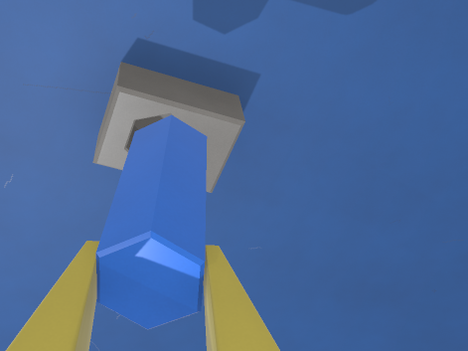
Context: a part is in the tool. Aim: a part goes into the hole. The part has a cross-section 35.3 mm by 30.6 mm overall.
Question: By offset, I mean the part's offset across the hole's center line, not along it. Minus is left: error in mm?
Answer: 5.2 mm
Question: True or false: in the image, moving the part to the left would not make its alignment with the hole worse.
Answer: True
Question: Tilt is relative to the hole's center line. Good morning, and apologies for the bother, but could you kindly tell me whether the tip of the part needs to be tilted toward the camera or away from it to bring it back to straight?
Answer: Toward
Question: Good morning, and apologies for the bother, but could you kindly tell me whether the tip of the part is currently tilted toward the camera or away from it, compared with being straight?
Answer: Away
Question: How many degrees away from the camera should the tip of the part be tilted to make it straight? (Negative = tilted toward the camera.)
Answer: -8.2°
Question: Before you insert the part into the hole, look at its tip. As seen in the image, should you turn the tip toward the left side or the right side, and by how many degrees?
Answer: The left side, 5.0 degrees
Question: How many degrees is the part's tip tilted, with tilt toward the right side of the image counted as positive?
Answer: 5.0°
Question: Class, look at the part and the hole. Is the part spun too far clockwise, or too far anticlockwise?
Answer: anticlockwise
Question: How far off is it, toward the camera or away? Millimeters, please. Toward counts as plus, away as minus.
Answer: +26.1 mm
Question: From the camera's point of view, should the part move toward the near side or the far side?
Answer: Toward the far side.
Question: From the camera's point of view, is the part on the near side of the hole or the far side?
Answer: The near side.
